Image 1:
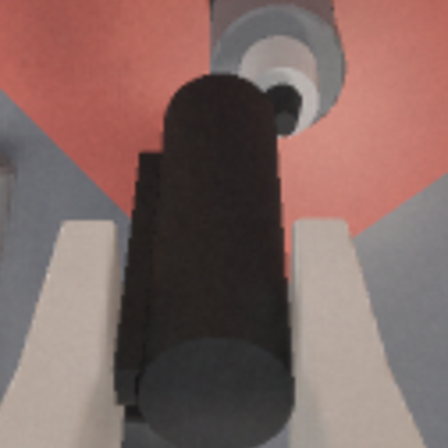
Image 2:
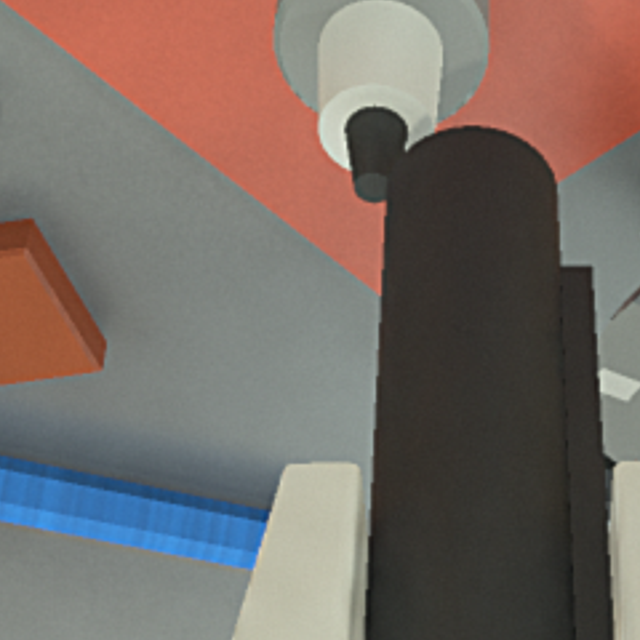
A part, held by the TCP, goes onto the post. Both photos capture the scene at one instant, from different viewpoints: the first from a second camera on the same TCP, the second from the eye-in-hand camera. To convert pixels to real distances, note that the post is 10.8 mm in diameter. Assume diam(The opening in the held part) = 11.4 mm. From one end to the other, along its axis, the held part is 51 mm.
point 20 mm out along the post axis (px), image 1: (292, 199)
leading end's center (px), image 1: (219, 124)
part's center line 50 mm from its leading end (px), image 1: (216, 388)
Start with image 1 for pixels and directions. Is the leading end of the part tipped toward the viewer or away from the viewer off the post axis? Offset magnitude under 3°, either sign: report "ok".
toward
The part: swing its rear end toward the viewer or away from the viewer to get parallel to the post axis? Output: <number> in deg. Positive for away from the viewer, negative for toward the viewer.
-3.7
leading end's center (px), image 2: (471, 195)
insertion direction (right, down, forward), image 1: [0.01, -0.59, 0.81]
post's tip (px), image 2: (373, 188)
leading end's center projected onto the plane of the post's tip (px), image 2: (472, 190)
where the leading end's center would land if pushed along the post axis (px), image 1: (219, 122)
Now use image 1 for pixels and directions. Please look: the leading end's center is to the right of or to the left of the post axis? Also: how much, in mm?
left, 8 mm
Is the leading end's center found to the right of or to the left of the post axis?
left
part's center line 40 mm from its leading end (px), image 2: (470, 588)
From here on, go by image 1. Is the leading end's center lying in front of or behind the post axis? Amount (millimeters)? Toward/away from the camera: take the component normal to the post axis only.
in front, 1 mm
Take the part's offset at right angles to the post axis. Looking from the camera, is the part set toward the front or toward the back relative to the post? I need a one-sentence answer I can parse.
It is set toward the front.
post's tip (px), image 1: (284, 124)
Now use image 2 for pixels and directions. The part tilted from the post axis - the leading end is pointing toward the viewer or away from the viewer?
away
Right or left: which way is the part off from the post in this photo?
It's off to the right.
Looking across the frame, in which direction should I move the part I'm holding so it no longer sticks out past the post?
To the left.
